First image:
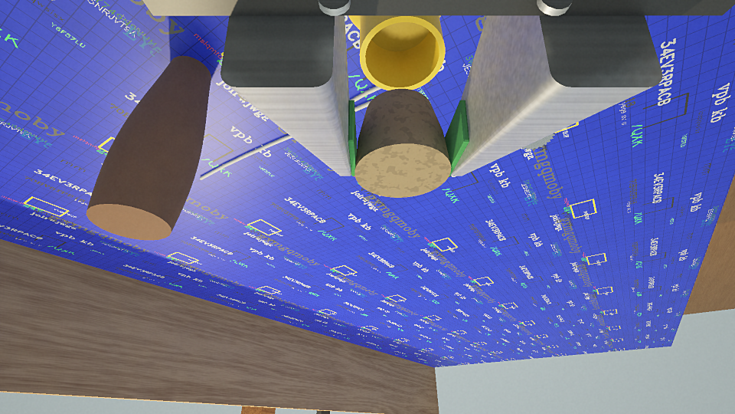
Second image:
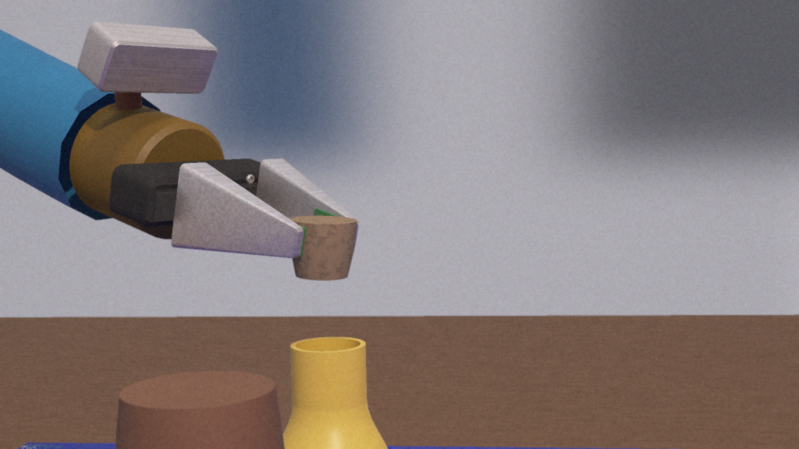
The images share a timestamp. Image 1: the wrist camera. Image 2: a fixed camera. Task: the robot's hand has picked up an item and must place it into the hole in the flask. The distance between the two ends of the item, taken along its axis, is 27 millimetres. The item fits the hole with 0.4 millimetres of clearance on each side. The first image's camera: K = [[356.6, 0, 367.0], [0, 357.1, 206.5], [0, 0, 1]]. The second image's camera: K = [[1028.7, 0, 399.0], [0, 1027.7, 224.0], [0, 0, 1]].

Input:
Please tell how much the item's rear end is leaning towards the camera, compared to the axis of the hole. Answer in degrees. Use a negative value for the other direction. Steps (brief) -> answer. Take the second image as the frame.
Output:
If it were straight, the item would be seen about 82° from end-on
It's seen about 80° from end-on
Its rear end leans 82 - 80 = 2° nearer to the camera, so its leading end points further from the camera
Final answer: 2
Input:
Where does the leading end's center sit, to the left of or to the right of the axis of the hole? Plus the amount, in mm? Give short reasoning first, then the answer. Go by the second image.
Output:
Leading end at (321, 275), hole at (328, 344)
Gap along the axis ≈ 33.8 mm
Pushed straight in, it lands at (323, 345)
Its miss has a component of 4.4 px to the left
Scale that way ≈ 2.08 px/mm
Offset = 4.4 / 2.08 = 2.1 mm
Final answer: Left, 2.1 mm
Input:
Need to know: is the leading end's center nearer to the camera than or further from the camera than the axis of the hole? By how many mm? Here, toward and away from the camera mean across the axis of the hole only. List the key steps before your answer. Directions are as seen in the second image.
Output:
The second image: leading end at (321, 275), hole at (328, 344)
The first image: leading end at (398, 113), hole at (402, 57)
Let g be the gap along the axis, d the offset away from the second image's camera, and s the offset to the right in the second image
s ≈ -2.1 mm
In the second image it looks 32.6 mm out along the axis: 0.98 g + 0.2 d = 32.6
In the first image it looks -3.0 mm across the axis (right is positive): 0.83 d + 0.56 s = -3.0
Solving: g = 33.7 mm, d = -2.2 mm
Final answer: Nearer, 2.2 mm
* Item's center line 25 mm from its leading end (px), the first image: (402, 169)
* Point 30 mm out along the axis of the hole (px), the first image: (406, 107)
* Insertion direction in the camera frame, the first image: [0.00, -0.85, 0.53]
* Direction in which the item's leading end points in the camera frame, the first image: [0.00, -0.88, 0.48]
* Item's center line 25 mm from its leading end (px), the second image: (322, 223)
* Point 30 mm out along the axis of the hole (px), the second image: (326, 282)
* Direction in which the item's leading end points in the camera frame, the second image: [-0.03, 0.99, 0.13]
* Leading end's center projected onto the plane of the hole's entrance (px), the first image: (394, 57)
